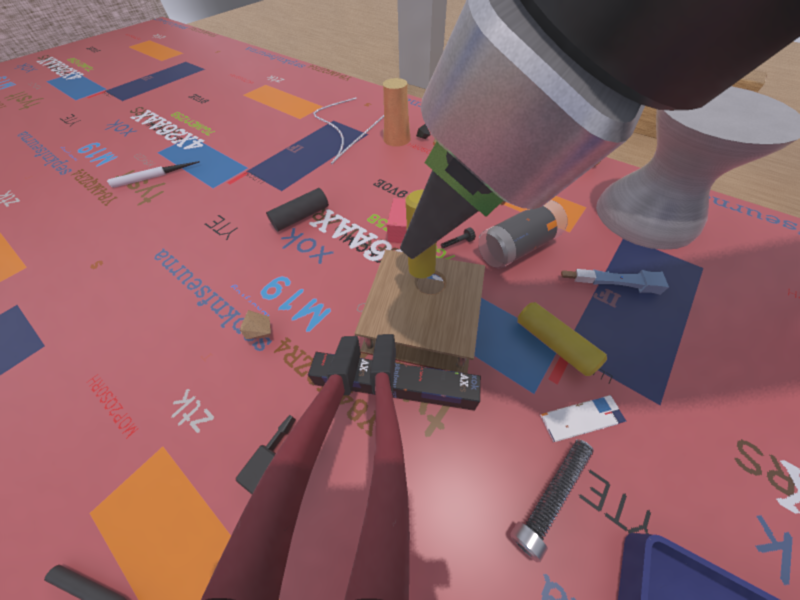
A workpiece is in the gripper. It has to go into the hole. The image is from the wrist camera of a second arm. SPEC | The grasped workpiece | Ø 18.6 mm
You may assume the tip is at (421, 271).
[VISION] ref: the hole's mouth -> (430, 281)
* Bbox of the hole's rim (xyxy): [416, 271, 444, 293]
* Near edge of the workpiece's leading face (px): (421, 278)
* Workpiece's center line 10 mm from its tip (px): (421, 260)
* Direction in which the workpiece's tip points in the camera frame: [0.05, 0.66, 0.75]
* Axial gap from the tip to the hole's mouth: 3.8 mm
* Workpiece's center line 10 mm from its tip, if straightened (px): (422, 261)
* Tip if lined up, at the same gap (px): (430, 278)
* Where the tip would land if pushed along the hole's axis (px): (421, 274)
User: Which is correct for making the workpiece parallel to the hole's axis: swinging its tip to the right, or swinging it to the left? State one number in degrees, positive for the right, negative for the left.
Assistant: -2
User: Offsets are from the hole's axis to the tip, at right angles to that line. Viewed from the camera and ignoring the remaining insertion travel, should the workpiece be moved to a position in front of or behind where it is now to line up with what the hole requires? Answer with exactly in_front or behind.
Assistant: in_front
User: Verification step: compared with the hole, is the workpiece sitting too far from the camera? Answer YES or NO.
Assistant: YES
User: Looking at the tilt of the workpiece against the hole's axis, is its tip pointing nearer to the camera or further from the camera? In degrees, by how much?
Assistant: 7° nearer
